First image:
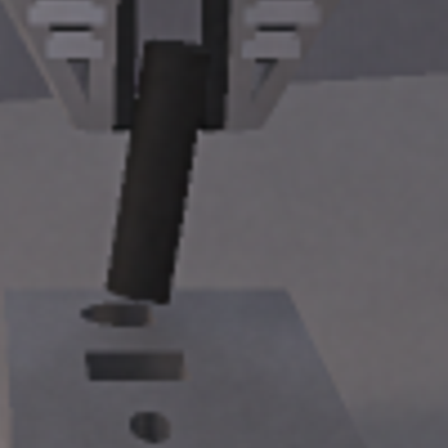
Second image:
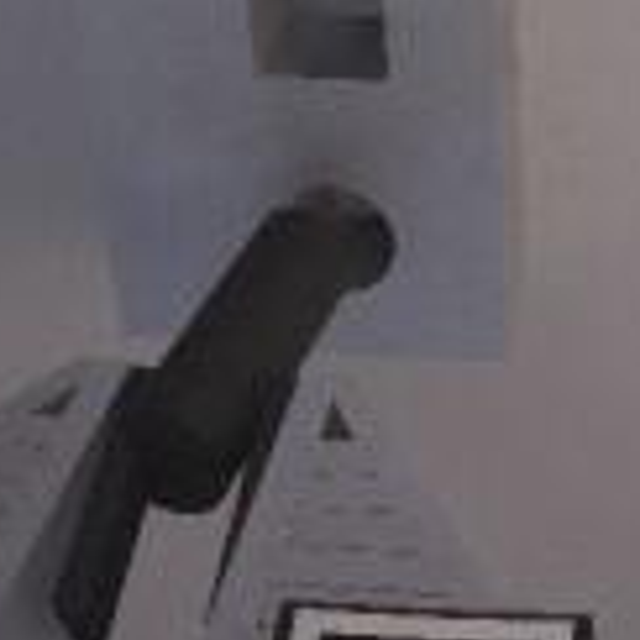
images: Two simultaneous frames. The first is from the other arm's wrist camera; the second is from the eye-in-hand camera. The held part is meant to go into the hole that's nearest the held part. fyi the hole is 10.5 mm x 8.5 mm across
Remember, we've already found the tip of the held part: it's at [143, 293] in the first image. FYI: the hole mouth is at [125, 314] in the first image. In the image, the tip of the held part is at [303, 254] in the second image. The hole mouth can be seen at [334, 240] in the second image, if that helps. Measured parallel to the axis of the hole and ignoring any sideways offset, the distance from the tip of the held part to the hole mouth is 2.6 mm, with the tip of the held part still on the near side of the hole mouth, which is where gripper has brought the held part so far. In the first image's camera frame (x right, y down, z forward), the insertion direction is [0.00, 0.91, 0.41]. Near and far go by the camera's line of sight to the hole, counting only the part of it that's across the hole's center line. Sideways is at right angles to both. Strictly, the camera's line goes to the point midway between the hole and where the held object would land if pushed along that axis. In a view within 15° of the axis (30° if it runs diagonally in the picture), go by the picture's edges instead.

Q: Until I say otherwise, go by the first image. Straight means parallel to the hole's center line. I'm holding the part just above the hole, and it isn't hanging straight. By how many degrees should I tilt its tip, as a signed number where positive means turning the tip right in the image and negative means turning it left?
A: 7°
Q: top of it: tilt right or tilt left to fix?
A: left
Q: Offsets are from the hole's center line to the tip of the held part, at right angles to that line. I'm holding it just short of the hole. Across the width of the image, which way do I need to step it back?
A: To the left.
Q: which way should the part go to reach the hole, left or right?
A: left
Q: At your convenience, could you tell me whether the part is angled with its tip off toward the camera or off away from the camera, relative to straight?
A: Toward
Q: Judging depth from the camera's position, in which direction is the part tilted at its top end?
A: Away from the camera's position
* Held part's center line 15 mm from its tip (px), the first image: [164, 168]
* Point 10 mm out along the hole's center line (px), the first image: [128, 232]
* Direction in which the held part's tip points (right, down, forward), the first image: [-0.12, 0.92, 0.38]
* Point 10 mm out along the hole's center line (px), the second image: [308, 302]
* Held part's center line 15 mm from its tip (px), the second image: [237, 353]
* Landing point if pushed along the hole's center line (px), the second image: [310, 239]
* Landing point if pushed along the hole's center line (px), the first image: [142, 314]
